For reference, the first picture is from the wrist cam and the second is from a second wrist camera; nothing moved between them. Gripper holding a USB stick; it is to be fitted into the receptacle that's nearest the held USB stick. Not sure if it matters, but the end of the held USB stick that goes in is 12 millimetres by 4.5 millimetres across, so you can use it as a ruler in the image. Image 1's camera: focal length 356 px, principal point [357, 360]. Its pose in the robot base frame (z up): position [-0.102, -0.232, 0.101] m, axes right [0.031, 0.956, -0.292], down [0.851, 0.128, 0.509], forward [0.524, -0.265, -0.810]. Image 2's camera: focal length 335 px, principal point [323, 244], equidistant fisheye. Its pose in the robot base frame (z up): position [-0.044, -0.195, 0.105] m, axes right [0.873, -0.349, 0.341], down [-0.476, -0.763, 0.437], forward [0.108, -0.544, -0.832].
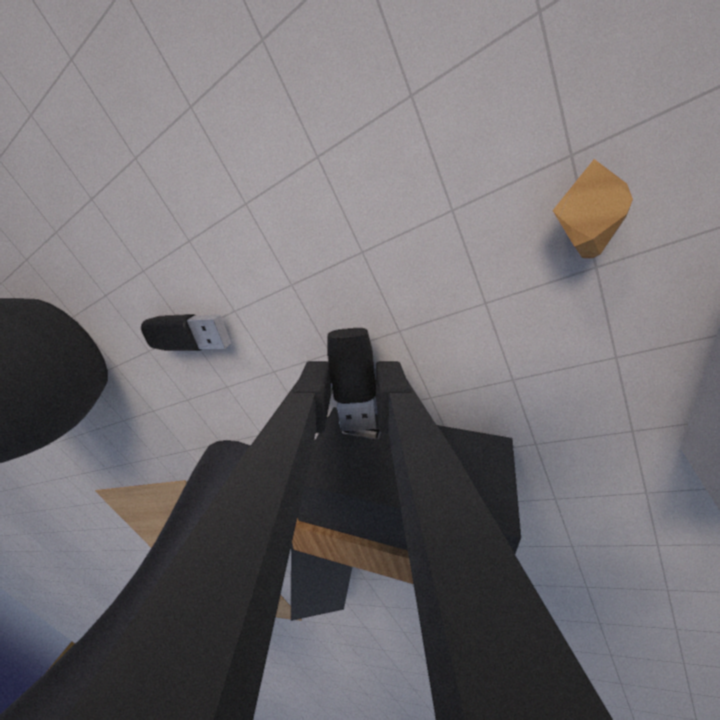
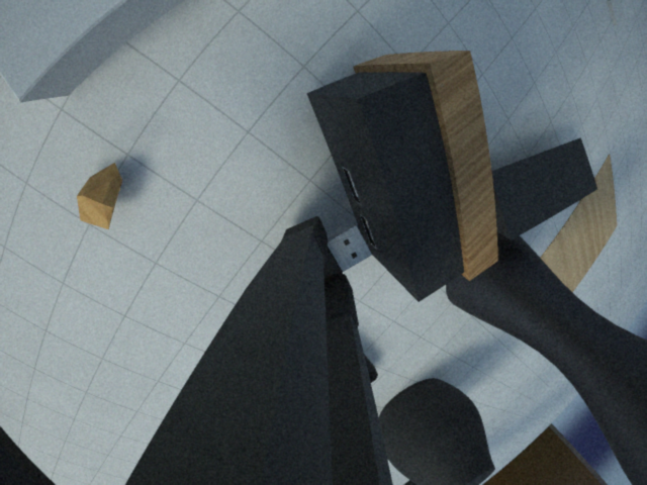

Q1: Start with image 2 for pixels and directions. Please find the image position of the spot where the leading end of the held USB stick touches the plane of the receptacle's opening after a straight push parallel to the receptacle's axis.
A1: [370, 234]
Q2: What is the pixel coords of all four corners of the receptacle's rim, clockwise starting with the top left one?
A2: [360, 214], [366, 220], [376, 248], [370, 242]
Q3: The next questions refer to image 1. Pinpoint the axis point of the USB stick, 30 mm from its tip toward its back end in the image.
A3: [349, 345]
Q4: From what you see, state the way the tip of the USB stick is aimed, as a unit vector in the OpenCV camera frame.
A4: [0.10, 0.91, 0.41]
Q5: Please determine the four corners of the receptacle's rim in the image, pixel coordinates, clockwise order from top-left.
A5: [347, 423], [380, 429], [377, 438], [342, 432]
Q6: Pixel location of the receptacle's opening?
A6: [361, 431]
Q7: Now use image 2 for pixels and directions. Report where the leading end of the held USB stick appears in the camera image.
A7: [363, 238]
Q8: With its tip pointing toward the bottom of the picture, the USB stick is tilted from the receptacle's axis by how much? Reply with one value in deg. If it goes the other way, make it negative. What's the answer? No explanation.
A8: -1
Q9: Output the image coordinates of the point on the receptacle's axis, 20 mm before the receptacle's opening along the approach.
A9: [317, 259]
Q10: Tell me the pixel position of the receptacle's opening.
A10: [368, 231]
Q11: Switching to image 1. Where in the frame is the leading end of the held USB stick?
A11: [358, 426]
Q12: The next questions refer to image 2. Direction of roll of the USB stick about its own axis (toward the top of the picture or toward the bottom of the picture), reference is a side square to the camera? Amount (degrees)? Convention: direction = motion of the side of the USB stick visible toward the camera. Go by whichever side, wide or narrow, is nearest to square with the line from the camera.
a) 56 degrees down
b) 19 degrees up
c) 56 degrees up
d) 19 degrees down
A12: d
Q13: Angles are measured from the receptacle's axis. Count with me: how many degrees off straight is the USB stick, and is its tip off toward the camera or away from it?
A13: 8 degrees, toward the camera.
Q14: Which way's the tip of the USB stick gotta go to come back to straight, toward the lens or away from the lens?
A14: Away
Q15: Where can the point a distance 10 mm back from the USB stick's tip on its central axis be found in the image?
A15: [338, 253]
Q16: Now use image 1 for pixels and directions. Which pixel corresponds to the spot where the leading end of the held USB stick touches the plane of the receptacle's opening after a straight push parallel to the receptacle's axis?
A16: [358, 432]
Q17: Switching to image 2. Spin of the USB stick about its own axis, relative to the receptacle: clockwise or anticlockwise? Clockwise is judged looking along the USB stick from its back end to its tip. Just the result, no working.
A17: Anticlockwise
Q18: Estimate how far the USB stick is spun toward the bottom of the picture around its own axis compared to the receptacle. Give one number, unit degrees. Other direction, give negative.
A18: -17
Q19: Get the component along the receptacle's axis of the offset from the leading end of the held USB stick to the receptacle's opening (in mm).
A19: 2.8 mm
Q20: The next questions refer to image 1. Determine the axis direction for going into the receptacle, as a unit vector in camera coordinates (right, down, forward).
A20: [0.03, 0.85, 0.52]
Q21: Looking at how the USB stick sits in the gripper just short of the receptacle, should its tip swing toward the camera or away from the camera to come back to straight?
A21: Its tip should swing 7° away from the camera.
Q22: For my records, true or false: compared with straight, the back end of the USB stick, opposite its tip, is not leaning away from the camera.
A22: False
